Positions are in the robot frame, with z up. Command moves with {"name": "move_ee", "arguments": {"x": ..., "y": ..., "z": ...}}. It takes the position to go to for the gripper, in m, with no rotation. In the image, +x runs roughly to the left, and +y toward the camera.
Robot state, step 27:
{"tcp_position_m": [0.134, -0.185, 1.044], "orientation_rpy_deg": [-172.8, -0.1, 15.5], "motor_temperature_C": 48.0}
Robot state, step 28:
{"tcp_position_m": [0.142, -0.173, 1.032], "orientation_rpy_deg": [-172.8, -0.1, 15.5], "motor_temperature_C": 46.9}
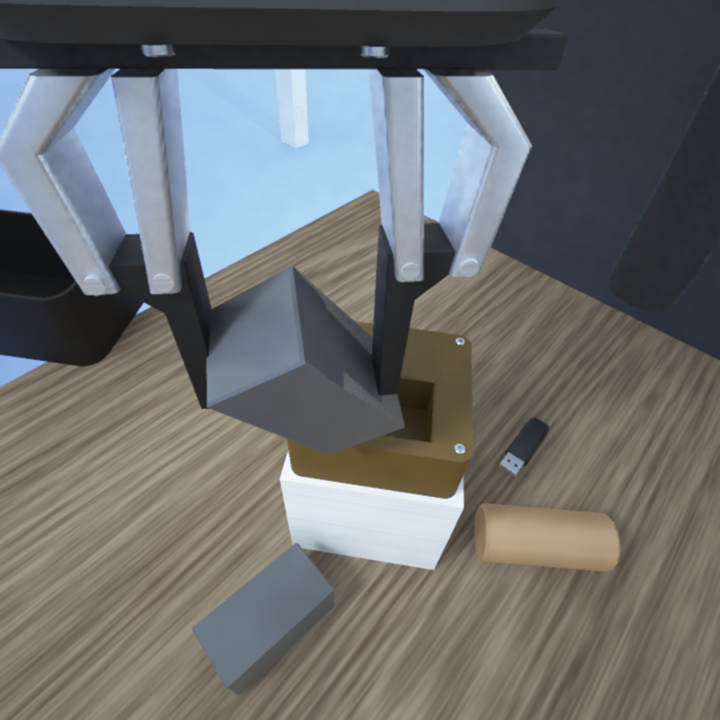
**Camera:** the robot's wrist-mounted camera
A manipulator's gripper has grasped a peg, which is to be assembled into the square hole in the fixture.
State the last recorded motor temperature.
46.9 C
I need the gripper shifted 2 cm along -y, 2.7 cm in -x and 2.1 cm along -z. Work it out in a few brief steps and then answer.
Now at [0.142, -0.173, 1.032]
Move by [-0.027, -0.020, -0.021]
x: 0.142 - 0.027 = 0.115
y: -0.173 - 0.020 = -0.193
z: 1.032 - 0.021 = 1.011
Answer: {"name": "move_ee", "arguments": {"x": 0.115, "y": -0.193, "z": 1.011}}
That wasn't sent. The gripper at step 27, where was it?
[0.134, -0.185, 1.044]
